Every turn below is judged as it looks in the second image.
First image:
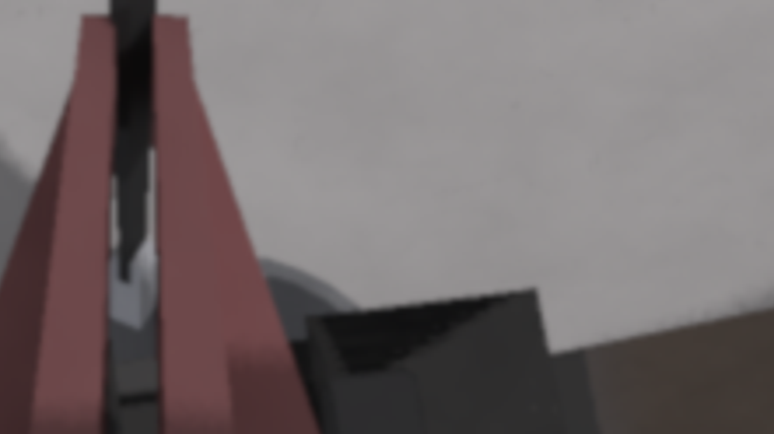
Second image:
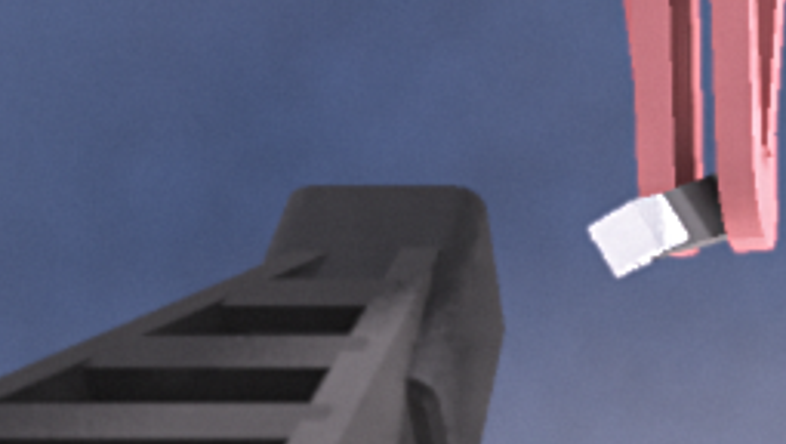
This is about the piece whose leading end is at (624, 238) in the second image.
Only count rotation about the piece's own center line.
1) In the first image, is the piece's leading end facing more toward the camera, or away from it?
Away
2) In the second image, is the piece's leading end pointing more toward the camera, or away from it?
Toward
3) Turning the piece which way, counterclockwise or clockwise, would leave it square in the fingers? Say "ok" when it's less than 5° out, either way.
Clockwise
